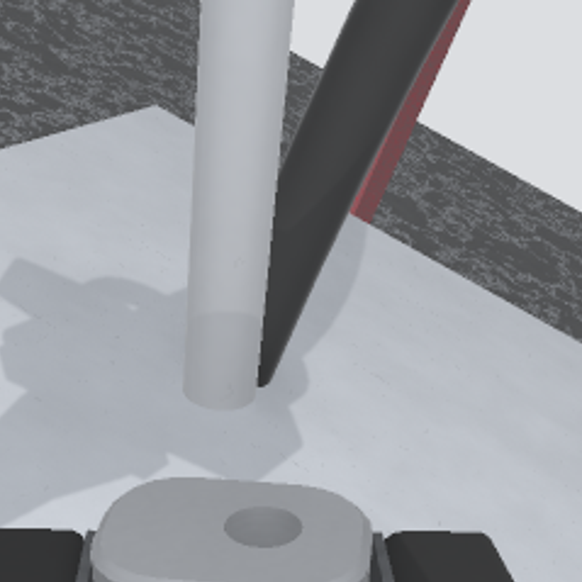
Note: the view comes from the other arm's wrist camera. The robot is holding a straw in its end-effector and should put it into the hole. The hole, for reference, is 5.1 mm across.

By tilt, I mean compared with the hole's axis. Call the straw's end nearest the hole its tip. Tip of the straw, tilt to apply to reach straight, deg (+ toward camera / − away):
5.1°
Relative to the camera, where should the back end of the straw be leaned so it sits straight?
Away from the camera
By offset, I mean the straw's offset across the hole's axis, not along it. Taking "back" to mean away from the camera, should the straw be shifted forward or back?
forward
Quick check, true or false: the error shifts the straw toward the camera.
False
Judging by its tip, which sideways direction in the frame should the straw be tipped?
Right
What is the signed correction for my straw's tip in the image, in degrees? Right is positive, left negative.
4.5°
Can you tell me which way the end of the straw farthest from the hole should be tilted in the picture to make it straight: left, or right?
Left
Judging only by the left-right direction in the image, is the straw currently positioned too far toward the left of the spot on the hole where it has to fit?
Yes
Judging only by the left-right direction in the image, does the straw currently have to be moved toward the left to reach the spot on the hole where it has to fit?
No
